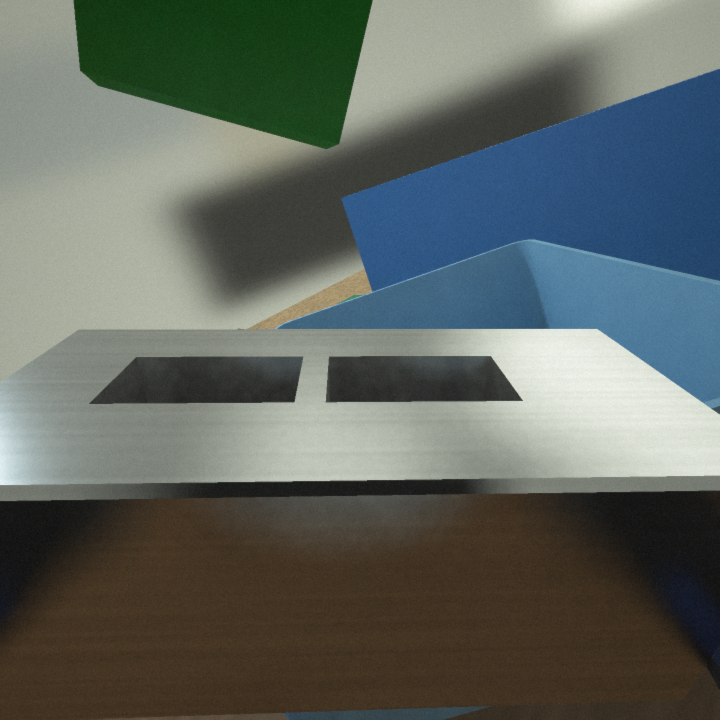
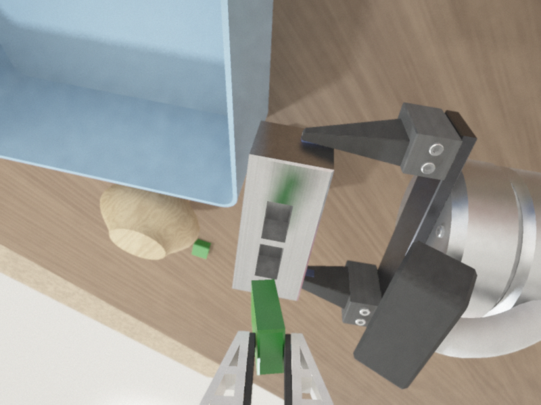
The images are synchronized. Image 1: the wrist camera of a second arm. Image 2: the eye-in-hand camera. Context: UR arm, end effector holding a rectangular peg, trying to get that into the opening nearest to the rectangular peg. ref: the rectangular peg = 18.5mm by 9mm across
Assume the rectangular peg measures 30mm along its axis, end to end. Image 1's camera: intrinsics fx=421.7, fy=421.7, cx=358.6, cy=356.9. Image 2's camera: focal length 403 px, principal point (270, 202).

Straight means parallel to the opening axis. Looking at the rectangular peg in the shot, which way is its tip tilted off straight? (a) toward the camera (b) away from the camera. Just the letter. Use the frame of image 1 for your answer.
b
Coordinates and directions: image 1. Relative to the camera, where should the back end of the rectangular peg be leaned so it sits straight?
Away from the camera
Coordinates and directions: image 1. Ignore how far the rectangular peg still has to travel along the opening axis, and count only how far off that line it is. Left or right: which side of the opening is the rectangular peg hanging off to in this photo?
right
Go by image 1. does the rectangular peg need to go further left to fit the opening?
yes
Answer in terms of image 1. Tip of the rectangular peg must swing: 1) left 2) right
2
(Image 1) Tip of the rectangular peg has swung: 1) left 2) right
1
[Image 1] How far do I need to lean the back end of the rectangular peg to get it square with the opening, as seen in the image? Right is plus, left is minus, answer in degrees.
-10.9°
